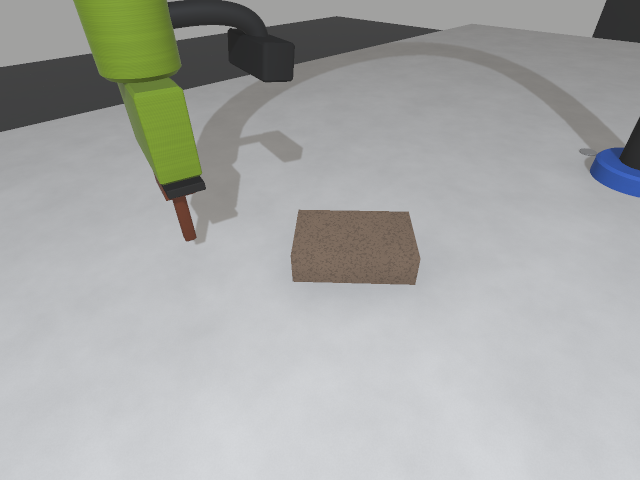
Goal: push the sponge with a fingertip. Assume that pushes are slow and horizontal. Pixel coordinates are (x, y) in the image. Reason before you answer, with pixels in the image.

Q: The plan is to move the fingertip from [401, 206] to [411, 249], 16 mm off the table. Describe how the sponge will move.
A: Center of mass: [353, 245]
Looking along the push, its line passes 48 mm left of the center of mass.
Pushing on the left turns it clockwise.
Answer: It slides, and turns clockwise by about 30° (seen from above).
